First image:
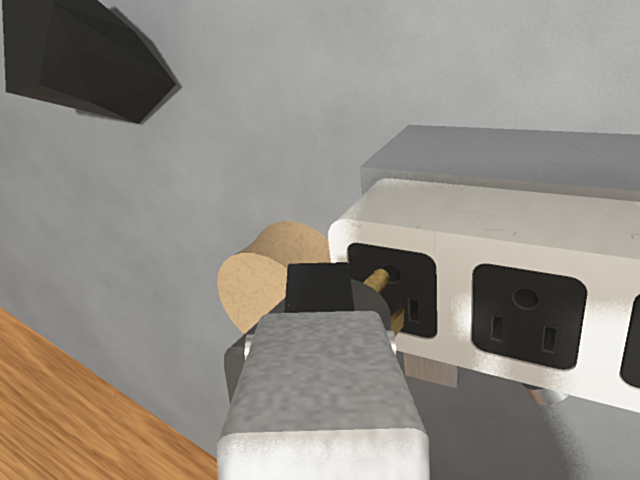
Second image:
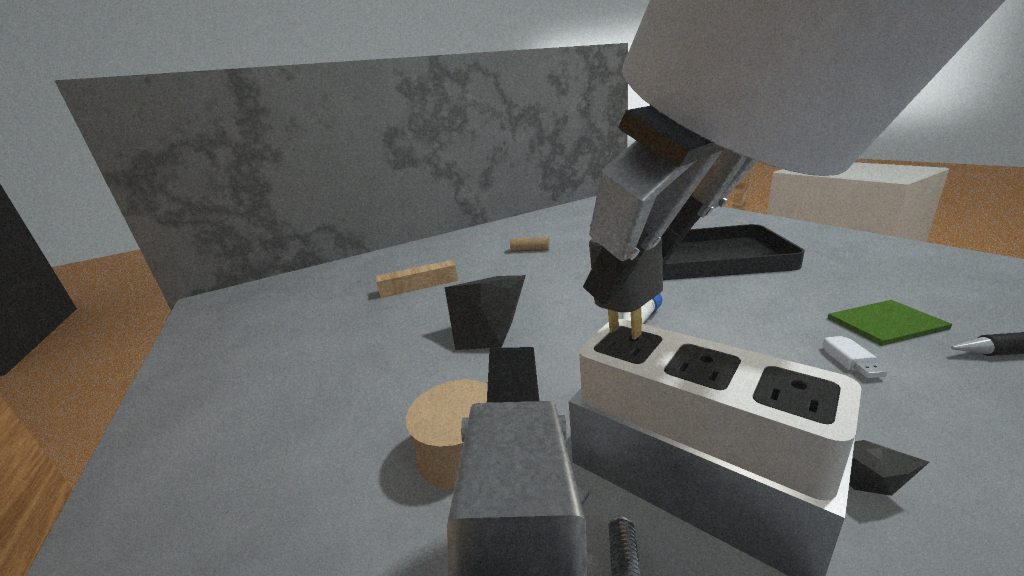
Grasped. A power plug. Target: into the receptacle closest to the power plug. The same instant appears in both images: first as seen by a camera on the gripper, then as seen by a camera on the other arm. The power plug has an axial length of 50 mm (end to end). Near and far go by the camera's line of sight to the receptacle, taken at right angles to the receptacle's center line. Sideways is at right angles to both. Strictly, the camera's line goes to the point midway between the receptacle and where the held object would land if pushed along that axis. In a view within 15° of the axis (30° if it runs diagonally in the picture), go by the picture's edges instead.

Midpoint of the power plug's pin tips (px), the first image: [381, 293]
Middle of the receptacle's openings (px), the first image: [391, 291]
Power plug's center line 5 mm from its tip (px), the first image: [373, 303]
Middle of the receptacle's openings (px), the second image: [628, 343]
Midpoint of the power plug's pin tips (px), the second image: [631, 329]
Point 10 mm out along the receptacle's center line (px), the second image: [628, 326]
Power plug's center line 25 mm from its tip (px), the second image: [628, 283]
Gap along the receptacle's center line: 6 mm
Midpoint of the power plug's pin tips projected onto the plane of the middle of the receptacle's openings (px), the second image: [630, 340]
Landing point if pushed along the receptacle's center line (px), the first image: [390, 281]
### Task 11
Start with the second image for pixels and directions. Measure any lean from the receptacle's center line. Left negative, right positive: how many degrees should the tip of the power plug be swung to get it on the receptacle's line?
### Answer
-4°
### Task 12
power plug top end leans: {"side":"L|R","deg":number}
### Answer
{"side":"L","deg":4}
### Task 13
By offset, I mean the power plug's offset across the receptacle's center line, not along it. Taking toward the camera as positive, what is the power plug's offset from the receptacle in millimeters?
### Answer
-3 mm
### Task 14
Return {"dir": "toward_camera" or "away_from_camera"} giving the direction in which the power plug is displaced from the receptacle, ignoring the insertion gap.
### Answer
{"dir": "away_from_camera"}
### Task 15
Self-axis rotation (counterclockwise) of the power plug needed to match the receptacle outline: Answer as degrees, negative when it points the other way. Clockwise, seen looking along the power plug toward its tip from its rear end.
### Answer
6
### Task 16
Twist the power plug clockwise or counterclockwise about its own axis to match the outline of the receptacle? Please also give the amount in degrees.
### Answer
Counterclockwise, 6 degrees
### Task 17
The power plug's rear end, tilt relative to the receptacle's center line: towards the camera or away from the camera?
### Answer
Away
